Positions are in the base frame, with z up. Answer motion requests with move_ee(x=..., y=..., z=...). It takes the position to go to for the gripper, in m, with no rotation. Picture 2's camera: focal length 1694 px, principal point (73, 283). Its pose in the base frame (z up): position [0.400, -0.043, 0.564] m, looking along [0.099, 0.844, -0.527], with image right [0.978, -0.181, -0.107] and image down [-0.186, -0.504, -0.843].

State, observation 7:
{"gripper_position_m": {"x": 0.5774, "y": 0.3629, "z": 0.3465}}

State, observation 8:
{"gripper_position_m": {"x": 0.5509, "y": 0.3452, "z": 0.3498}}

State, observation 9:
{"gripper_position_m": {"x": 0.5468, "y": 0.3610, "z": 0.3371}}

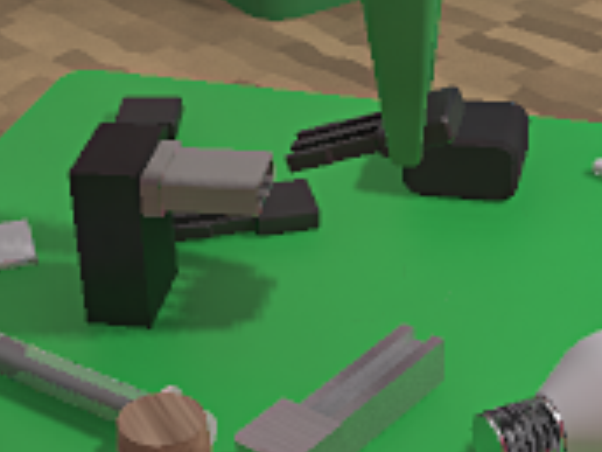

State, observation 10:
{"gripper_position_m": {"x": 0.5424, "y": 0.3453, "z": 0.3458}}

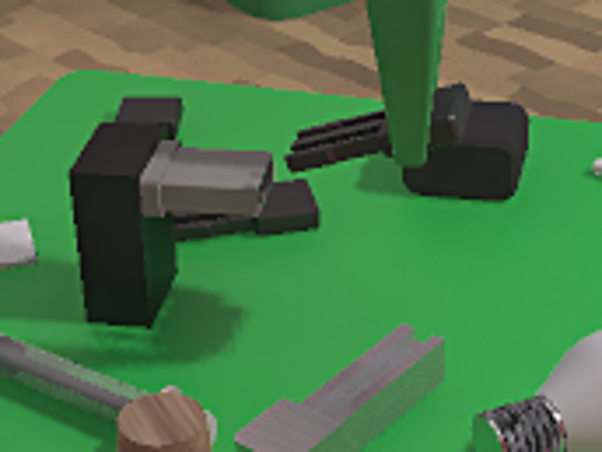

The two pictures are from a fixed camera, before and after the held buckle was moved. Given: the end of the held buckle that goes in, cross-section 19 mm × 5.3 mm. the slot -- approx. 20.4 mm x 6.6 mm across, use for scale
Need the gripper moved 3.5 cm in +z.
move_ee(x=0.5424, y=0.3453, z=0.3808)
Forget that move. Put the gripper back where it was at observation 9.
move_ee(x=0.5468, y=0.3610, z=0.3371)
